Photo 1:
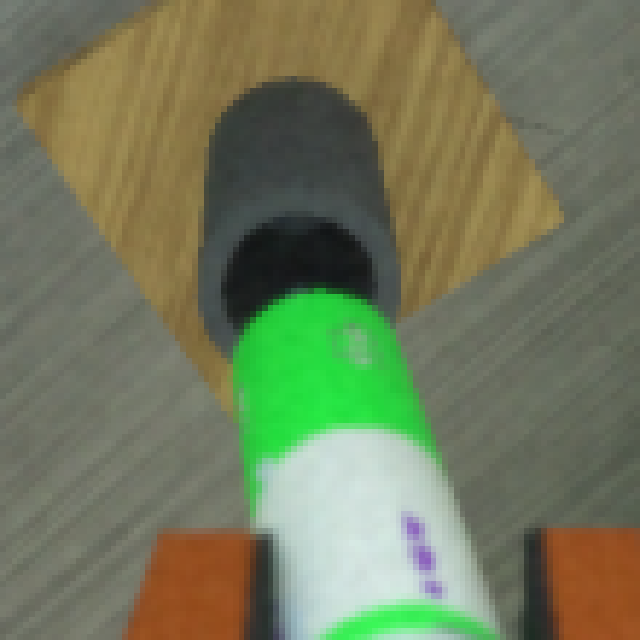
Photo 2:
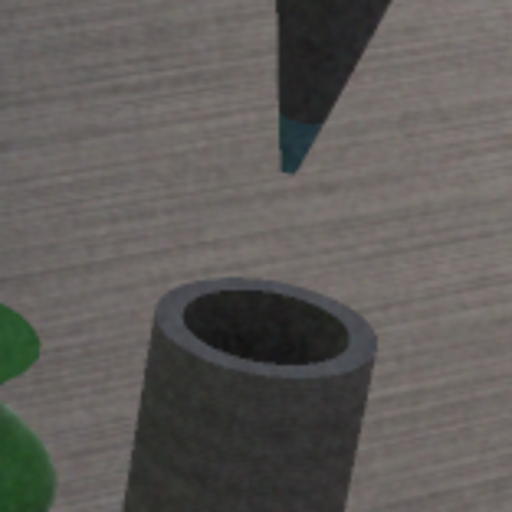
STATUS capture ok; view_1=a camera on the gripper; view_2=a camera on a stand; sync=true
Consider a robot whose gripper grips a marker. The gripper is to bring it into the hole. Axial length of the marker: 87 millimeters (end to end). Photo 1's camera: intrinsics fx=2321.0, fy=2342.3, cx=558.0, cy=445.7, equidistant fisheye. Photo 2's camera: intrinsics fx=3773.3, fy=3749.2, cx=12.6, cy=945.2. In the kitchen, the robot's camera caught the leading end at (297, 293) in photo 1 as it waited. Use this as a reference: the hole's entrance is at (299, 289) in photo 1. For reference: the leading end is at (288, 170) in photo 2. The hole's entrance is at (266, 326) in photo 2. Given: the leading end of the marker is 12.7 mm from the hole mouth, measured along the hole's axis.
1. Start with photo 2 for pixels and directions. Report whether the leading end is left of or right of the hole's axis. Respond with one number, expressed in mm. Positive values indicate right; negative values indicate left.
-0.5
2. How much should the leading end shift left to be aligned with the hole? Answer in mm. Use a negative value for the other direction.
-0.5
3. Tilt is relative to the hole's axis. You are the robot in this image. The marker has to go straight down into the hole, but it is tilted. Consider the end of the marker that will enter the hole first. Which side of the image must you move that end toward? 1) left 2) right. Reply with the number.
2
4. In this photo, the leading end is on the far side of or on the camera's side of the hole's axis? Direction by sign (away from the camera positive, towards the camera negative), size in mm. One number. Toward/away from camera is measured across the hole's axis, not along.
+3.9
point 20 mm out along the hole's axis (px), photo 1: (303, 365)
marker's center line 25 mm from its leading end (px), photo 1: (323, 395)
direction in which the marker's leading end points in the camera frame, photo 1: [-0.18, -0.37, 0.91]
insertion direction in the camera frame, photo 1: [-0.12, -0.38, 0.92]
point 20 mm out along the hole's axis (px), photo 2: (305, 107)
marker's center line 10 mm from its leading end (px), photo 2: (315, 60)
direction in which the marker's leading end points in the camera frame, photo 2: [-0.19, 0.81, 0.56]
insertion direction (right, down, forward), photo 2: [-0.12, 0.82, 0.57]
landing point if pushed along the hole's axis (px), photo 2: (264, 307)
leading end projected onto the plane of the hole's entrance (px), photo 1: (295, 249)
